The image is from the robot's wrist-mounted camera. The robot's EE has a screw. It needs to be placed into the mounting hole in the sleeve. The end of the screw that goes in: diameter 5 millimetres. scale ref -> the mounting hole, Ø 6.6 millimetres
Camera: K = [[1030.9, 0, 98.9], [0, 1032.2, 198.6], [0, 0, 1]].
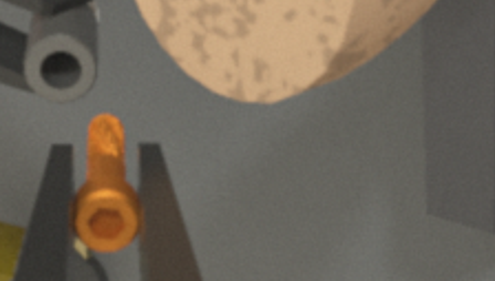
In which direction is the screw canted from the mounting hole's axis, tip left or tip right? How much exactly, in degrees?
0°
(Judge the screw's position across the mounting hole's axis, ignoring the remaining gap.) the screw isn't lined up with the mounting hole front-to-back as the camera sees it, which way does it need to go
back, away from the camera
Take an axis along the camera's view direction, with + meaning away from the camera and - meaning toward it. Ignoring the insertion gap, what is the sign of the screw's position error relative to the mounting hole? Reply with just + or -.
-
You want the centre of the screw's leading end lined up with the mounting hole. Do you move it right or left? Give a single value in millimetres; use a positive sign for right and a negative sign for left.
-6.9
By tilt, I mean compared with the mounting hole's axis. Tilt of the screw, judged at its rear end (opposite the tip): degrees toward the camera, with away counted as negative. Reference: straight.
7°
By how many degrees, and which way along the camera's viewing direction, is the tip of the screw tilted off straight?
7° away from the camera
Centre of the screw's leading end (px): [106, 130]
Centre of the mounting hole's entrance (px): [60, 70]
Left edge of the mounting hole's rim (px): [39, 69]
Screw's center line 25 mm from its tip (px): [106, 209]
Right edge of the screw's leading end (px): [123, 130]
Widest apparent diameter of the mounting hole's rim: 42 px
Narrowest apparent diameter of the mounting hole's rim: 38 px
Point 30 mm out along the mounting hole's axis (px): [52, 167]
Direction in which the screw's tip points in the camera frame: [0.00, -0.43, 0.91]
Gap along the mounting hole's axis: 21.3 mm
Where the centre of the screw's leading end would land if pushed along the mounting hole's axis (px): [105, 65]
